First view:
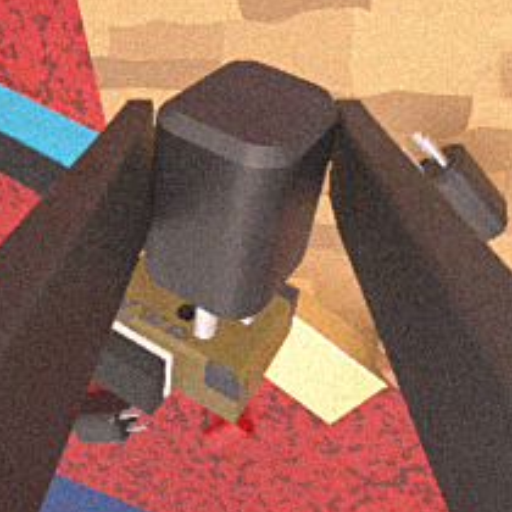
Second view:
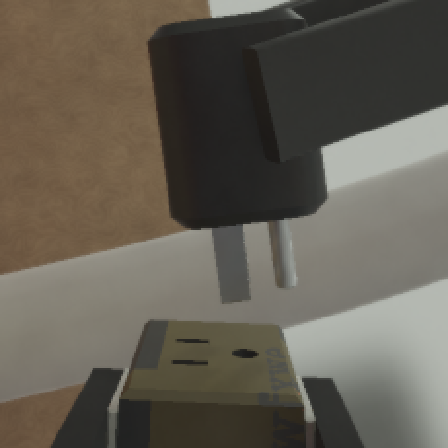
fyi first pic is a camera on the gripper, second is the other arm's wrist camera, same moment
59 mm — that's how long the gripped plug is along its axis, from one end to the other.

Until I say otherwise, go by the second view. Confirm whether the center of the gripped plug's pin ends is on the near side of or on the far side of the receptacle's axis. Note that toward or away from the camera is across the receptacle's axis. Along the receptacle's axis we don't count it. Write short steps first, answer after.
The second view: leading end at x=260, y=290, receptacle at x=216, y=352
The first view: leading end at x=217, y=316, receptacle at x=199, y=295
Let g be the gap along the axis, d the offset away from the second view's camera, and s the offset to the right in the second view
s ≈ 8.8 mm
In the second view it looks 13.3 mm out along the axis: 0.94 g + 0.33 d - 0.01 s = 13.3
In the first view it looks 4.5 mm across the axis (right is positive): 0.85 d - 0.53 s = 4.5
Solving: g = 10.5 mm, d = 10.8 mm
So: far side
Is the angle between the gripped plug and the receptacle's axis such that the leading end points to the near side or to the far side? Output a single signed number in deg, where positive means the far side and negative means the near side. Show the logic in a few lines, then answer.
If it were straight, the gripped plug would be seen about 75° from end-on
It's seen about 74° from end-on
Its back end leans 75 - 74 = 1° to the near side, so its leading end points to the far side
So: 1
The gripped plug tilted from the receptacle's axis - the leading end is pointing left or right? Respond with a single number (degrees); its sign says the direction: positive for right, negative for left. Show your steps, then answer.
Leading end at x=260, y=290
50 mm back along its center line: x=230, y=63
If it were straight, that would be at x=267, y=62
The difference has a component of 36.9 px left
At about 4.59 px/mm, that's 36.9 / 4.59 = 8.0 mm
Its back end leans asin(8.0 / 50) = 9° that way, so its leading end points right
So: 9
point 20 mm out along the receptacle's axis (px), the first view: x=202, y=246
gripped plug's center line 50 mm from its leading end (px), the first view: x=247, y=139
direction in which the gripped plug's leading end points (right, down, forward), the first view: [-0.14, 0.81, 0.57]
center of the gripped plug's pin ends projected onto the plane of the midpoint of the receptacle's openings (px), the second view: x=258, y=337
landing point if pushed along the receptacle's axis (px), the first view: x=215, y=340
